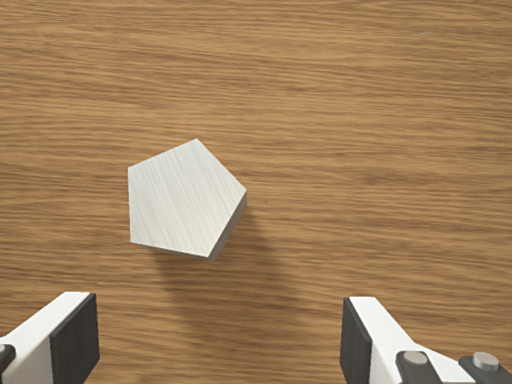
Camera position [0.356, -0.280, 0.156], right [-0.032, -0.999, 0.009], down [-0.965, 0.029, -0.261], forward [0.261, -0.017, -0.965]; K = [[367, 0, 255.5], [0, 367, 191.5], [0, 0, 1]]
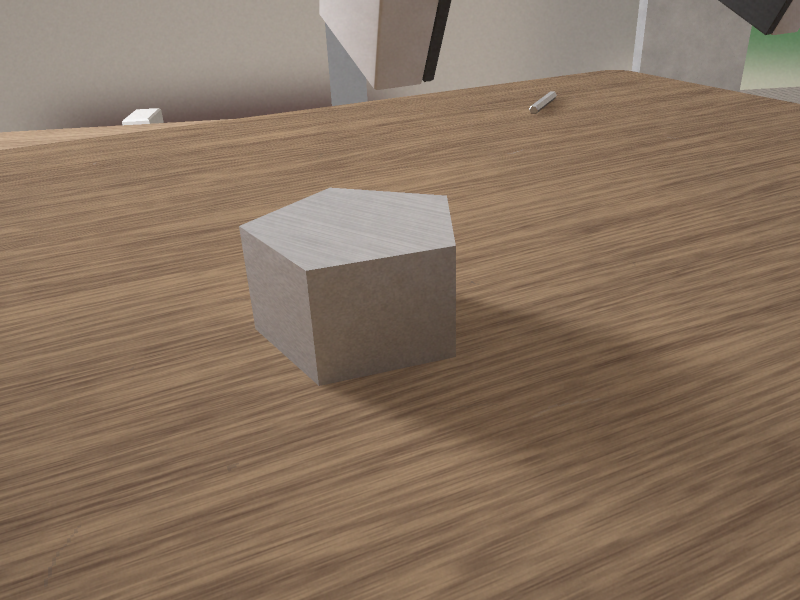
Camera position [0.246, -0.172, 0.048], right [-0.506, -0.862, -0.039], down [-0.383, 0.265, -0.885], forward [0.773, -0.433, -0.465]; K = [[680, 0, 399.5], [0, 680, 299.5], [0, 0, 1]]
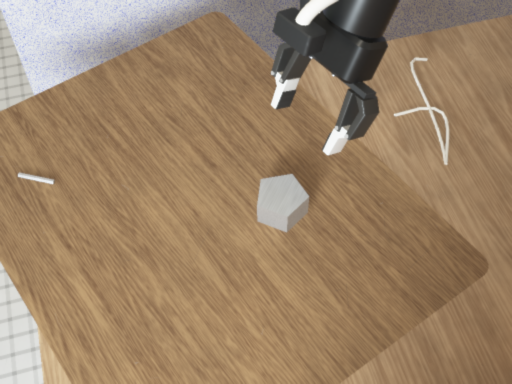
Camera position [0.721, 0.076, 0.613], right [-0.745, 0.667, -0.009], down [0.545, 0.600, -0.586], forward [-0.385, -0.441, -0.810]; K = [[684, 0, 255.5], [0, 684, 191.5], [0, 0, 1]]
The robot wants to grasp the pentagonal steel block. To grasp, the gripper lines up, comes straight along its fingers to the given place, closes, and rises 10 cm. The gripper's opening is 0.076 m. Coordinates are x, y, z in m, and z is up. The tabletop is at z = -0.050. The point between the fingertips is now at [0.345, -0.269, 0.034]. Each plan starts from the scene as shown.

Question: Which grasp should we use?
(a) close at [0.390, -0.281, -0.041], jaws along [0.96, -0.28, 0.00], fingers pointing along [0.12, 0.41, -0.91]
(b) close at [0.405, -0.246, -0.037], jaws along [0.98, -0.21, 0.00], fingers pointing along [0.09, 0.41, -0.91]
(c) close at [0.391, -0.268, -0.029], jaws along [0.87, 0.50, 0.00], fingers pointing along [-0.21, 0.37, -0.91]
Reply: (b)

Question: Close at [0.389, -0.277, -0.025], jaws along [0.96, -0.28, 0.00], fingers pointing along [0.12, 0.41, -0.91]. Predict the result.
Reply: A finger catches its edge, and pushes it aside.

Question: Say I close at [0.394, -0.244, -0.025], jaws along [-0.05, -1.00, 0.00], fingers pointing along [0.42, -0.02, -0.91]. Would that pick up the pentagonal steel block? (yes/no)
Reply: yes

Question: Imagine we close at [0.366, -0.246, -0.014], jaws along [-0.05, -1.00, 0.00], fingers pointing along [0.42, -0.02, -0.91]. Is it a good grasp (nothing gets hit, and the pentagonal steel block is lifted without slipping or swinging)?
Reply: No.

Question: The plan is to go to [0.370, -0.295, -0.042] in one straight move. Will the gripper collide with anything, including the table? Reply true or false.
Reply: true

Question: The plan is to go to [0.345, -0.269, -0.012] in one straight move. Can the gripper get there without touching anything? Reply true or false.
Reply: true
